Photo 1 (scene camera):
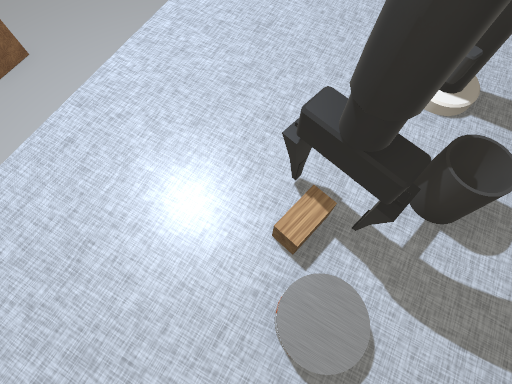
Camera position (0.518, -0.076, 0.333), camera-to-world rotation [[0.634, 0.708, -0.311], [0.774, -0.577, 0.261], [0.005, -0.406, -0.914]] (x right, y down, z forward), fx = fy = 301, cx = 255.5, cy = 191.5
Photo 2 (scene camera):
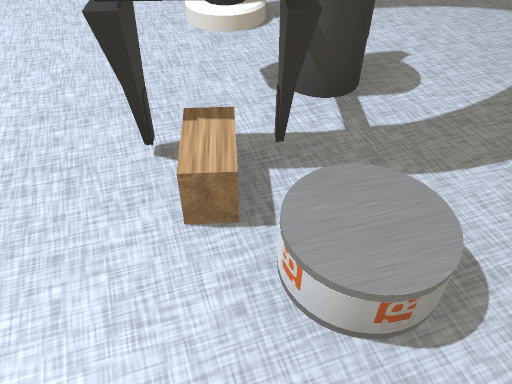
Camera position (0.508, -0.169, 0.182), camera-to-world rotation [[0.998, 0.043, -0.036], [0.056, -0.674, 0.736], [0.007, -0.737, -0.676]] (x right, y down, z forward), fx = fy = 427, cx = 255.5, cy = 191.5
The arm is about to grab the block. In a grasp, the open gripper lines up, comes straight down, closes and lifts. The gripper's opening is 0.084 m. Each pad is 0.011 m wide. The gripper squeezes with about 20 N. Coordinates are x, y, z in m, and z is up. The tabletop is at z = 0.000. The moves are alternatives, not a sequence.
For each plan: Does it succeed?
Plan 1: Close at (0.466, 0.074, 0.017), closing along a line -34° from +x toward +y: No
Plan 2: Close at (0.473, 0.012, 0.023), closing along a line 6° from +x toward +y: Yes
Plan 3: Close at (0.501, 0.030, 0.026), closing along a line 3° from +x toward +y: No
